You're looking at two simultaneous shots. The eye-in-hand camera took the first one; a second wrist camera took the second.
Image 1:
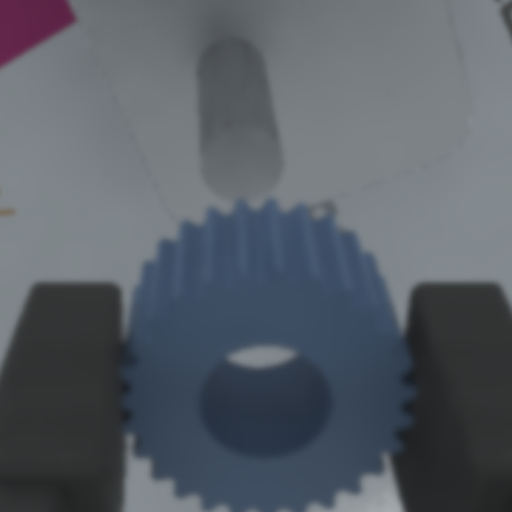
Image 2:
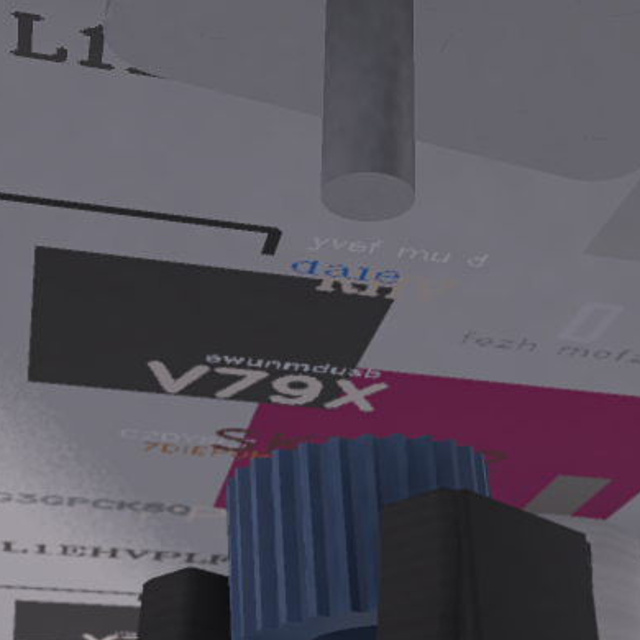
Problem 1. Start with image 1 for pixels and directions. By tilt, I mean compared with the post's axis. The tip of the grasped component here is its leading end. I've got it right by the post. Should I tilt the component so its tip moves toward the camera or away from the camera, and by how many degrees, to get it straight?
Tip toward the camera, 5°
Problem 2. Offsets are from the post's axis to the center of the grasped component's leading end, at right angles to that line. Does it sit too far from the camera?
Yes.
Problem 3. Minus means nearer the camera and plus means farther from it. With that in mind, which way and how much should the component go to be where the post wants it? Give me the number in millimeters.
-0.9 mm
